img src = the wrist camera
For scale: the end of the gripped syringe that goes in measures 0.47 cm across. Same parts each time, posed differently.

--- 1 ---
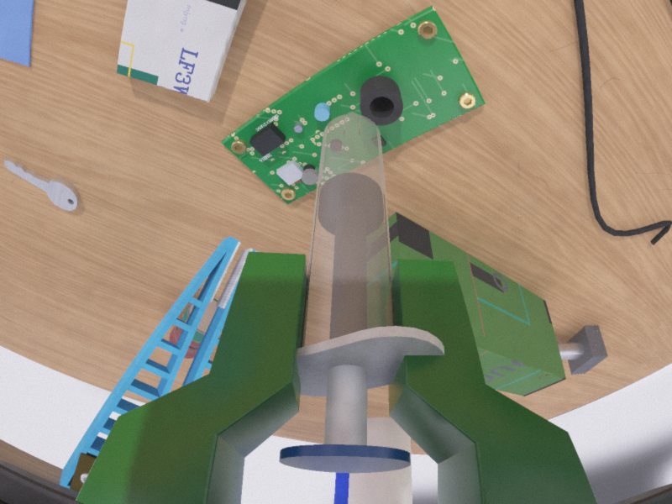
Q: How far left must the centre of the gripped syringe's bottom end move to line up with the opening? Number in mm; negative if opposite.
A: -9.2

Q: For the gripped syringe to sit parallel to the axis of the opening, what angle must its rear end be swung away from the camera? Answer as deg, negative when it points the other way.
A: 0

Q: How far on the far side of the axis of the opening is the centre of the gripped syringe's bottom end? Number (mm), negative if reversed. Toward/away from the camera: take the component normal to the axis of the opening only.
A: -1.5

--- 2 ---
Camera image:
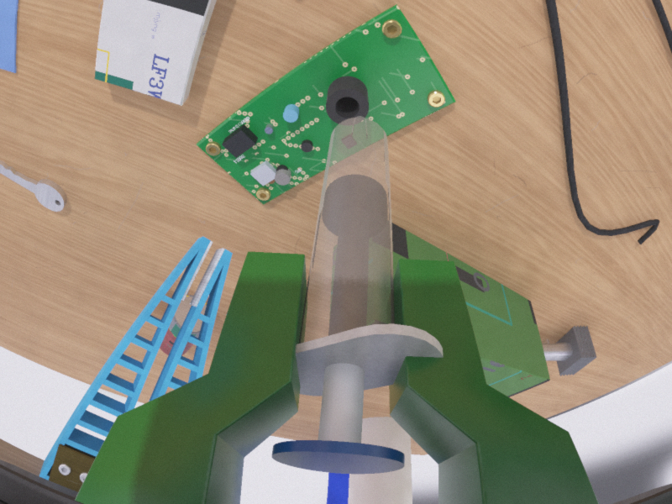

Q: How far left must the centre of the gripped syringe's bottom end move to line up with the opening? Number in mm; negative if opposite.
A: 3.9

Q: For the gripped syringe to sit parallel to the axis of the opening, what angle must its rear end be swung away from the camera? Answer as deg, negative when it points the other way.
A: 1

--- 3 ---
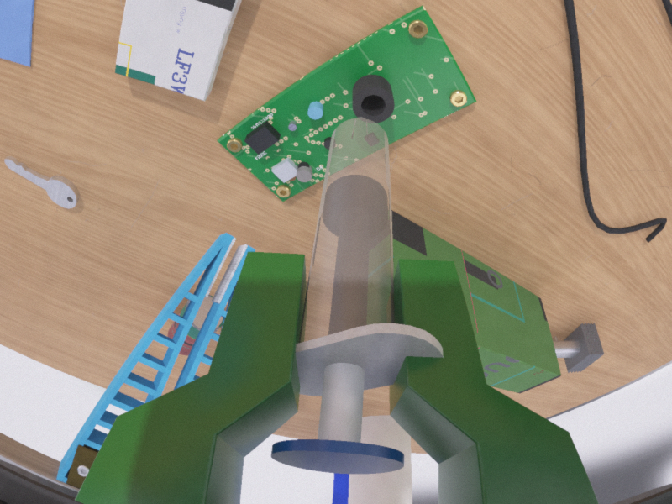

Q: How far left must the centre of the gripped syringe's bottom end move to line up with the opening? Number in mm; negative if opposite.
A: -4.2

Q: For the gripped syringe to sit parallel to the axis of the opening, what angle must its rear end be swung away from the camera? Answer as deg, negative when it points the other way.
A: 2

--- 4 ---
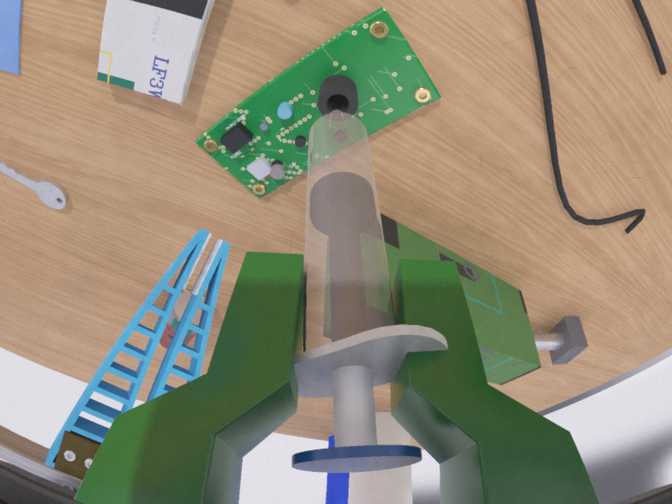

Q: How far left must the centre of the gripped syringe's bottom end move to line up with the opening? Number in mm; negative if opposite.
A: -0.3

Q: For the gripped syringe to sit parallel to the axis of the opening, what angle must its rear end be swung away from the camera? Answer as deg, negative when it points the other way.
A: 0

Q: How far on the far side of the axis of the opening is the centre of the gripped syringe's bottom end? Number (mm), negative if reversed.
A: -4.7

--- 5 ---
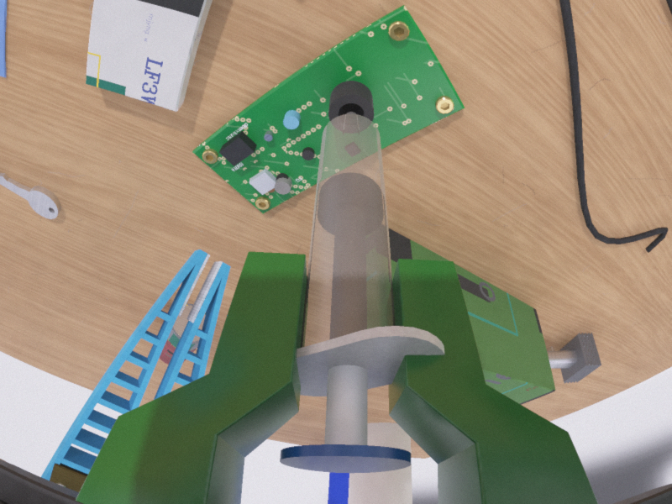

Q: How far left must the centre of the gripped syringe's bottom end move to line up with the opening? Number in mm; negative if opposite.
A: 0.0

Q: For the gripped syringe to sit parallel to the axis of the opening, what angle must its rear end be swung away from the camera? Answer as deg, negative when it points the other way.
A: 0

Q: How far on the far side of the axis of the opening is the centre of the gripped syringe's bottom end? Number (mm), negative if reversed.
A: 0.2
